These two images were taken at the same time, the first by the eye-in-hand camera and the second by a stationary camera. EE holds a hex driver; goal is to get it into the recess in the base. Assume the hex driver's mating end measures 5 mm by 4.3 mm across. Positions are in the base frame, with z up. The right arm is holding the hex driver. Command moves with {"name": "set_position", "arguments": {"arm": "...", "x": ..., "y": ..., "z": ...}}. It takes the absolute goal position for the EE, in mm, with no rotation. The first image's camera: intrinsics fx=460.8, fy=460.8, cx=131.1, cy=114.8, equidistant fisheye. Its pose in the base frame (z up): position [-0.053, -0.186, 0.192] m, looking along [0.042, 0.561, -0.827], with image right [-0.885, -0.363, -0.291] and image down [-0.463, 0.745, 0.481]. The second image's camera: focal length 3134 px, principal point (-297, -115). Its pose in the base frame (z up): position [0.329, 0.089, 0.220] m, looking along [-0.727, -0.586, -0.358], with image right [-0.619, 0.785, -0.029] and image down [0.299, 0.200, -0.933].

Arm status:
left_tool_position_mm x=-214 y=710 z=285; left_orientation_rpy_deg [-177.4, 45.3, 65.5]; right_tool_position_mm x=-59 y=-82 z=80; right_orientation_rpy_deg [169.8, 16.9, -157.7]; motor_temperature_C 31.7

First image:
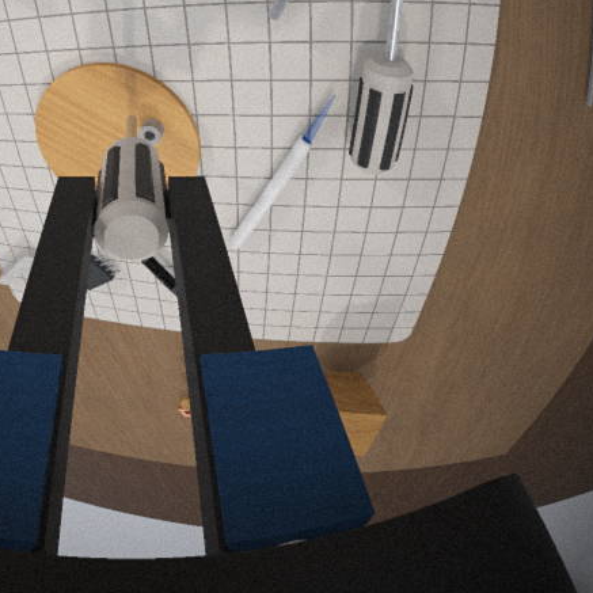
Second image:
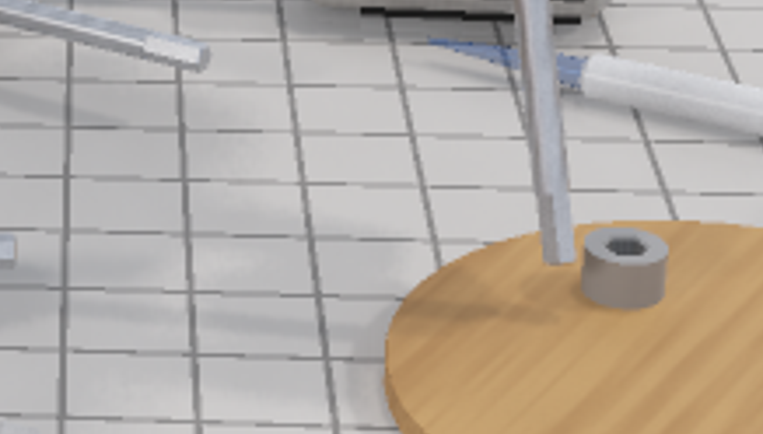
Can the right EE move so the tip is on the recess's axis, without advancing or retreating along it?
{"name": "set_position", "arguments": {"arm": "right", "x": -70, "y": -77, "z": 80}}
